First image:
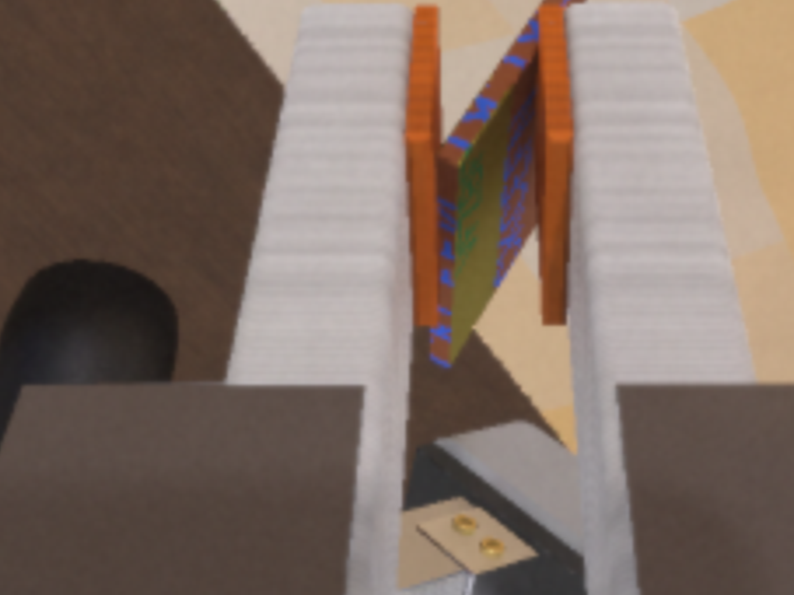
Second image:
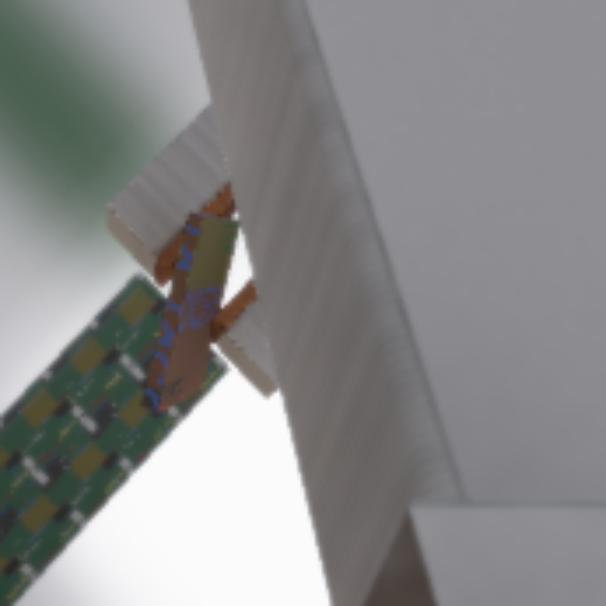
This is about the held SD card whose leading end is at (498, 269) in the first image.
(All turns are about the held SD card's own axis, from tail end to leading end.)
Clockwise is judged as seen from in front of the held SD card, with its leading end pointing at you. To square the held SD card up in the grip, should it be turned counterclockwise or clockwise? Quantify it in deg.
clockwise, 28°
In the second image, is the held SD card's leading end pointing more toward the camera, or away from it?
toward
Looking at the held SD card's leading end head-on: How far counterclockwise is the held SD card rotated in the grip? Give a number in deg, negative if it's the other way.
28
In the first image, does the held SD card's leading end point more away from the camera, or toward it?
away
